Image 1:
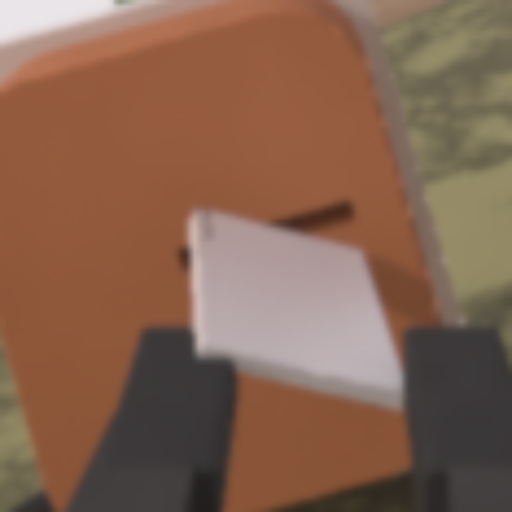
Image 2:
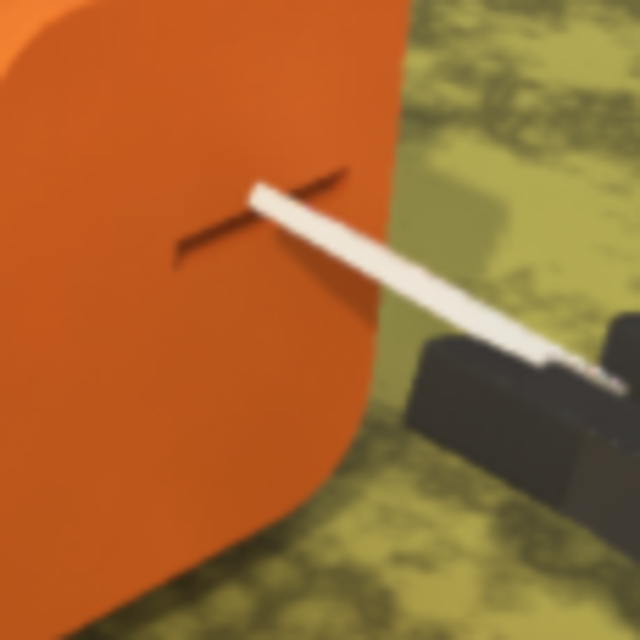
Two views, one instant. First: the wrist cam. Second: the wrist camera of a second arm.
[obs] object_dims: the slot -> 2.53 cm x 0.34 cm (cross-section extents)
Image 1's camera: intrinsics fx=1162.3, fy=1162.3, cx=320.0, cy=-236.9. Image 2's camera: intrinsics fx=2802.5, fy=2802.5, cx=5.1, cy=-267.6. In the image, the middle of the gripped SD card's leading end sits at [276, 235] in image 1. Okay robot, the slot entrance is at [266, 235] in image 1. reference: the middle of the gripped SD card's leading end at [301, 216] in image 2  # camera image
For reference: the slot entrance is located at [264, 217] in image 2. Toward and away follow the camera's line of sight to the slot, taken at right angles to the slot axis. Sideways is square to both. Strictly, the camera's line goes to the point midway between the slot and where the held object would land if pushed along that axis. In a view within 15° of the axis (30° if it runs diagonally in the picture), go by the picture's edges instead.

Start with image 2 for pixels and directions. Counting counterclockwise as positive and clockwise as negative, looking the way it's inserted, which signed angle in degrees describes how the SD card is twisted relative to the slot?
-34°
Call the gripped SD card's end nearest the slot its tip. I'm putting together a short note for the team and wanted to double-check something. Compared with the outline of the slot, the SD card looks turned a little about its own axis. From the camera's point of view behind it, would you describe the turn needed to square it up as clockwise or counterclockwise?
Counterclockwise
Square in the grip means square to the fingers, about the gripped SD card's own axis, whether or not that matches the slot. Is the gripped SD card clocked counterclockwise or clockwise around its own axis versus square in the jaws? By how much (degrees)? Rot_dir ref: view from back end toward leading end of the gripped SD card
Clockwise, 19°
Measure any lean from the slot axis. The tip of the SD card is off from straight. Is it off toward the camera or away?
toward
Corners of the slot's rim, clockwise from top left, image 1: [176, 248], [350, 199], [357, 222], [183, 272]
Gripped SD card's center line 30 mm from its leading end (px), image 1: [302, 367]
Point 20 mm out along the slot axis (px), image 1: [259, 302]
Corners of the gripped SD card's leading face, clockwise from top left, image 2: [257, 182], [352, 230], [342, 248], [246, 202]
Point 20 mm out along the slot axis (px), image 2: [425, 301]
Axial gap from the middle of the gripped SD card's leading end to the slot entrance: 3.1 mm
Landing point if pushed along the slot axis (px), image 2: [277, 204]
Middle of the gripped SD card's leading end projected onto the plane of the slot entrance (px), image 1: [277, 226]
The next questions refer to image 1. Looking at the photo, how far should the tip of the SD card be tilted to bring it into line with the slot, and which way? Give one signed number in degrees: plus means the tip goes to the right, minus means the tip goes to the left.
8°
